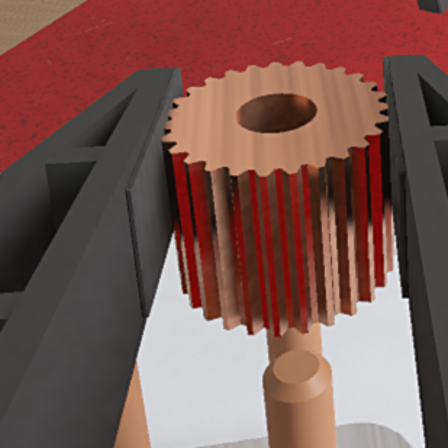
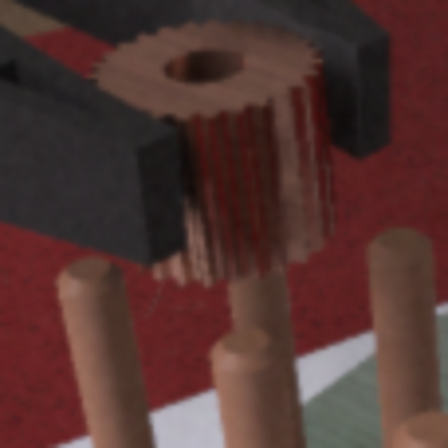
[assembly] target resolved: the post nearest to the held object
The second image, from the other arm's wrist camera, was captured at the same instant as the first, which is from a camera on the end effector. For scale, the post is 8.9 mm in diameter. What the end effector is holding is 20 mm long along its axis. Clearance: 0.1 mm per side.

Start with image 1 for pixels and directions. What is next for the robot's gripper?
It's lined up and straight, so slide it straight on.
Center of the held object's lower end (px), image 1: [288, 260]
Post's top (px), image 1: [296, 366]
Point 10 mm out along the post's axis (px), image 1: [291, 303]
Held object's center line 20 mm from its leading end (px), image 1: [276, 116]
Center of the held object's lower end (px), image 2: [228, 226]
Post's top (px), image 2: [245, 341]
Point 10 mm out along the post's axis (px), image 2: [235, 272]
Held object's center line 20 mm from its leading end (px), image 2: [205, 70]
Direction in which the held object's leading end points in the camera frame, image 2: [0.06, 0.83, 0.56]
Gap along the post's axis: 0.0164 m
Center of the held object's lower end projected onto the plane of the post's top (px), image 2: [244, 341]
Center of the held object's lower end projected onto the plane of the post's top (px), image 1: [297, 366]
